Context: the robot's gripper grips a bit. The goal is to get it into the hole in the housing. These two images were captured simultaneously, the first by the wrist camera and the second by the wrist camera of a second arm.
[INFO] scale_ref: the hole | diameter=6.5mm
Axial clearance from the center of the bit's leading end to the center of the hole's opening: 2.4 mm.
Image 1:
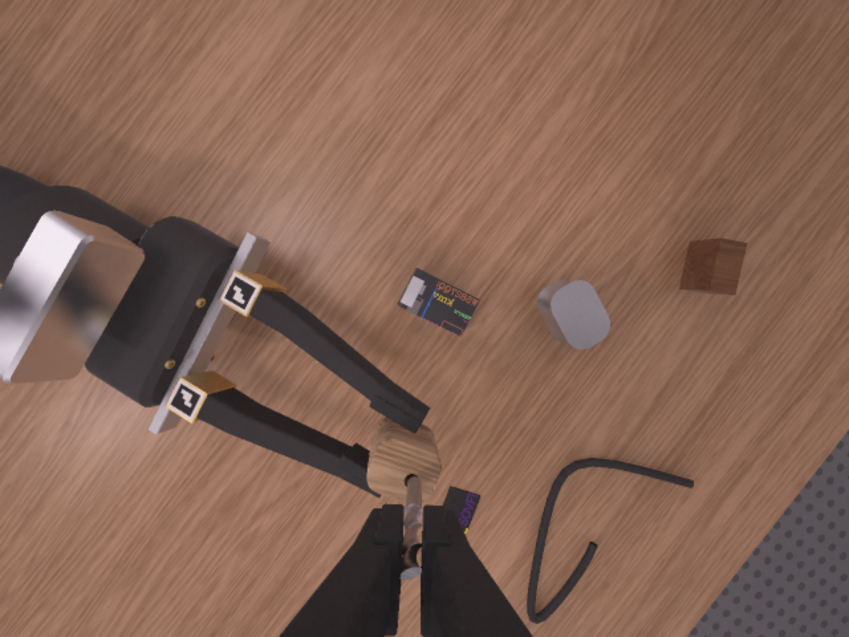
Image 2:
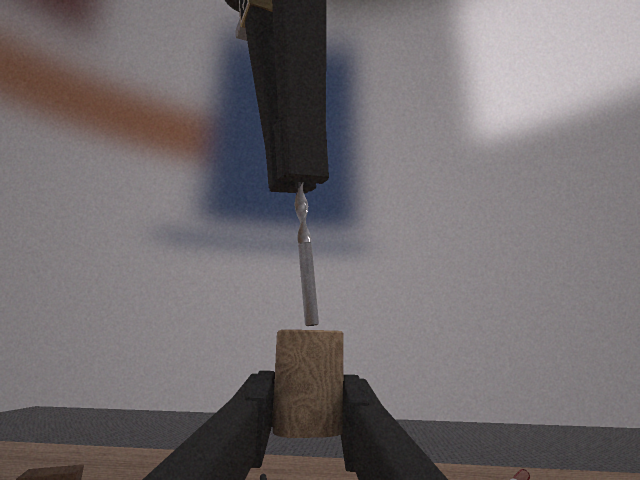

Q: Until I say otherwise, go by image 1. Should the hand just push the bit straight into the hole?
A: Not yet. Swing the bit's tail end 2° to the right and 10° further from the camera, pivoting on its leading end. Shift the bit 1.2 mm to the left. Then slide it straight in.
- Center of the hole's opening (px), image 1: (411, 481)
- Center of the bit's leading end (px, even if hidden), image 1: (414, 483)
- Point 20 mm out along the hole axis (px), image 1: (413, 504)
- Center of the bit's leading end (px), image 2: (312, 325)
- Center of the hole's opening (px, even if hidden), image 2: (313, 331)
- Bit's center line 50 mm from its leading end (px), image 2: (301, 210)
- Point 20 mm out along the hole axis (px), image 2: (314, 283)
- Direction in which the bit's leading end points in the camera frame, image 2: [0.10, 0.98, -0.15]
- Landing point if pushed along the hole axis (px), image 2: (311, 331)
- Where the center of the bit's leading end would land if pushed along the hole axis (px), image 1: (414, 480)

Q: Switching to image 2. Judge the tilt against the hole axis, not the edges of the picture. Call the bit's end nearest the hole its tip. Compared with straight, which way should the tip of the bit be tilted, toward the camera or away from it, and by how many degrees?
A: Toward the camera, 8°

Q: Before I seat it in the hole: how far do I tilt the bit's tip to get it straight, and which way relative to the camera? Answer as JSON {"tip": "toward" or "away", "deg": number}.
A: {"tip": "toward", "deg": 8}
